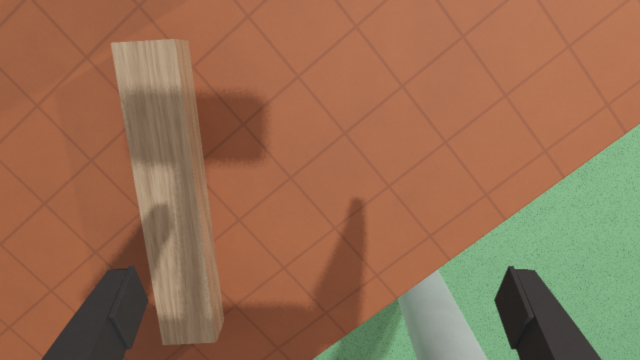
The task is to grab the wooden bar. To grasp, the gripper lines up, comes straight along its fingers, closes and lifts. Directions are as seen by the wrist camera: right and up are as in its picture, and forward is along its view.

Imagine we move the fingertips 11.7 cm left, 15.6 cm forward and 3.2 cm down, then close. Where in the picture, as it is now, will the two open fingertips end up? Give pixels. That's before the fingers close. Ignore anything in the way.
(57, 276) and (222, 276)

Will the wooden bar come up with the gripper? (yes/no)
yes
